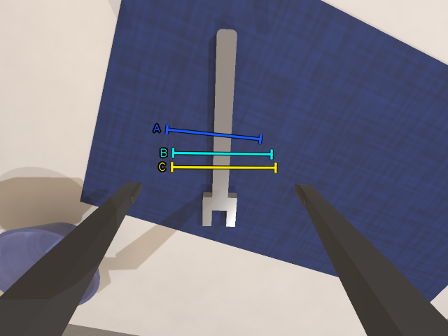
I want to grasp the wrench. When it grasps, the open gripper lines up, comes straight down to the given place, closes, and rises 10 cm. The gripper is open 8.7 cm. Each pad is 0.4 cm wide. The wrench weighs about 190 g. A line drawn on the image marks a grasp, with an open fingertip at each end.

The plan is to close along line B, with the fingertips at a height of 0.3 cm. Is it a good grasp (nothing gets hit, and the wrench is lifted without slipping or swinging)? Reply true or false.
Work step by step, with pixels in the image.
Open fingertips: [173, 152] and [271, 154]
Way in: clear.
The fingers overlap it by 0.5 cm from their tips.
Width at the pads: 1.3 cm
Once gripped, the pads press on it head-on.
Weight: about 190 g
Center of mass: [221, 150], 0.3 cm horizontally from the middle of where it's gripped
The pads can hold that.
Answer: true
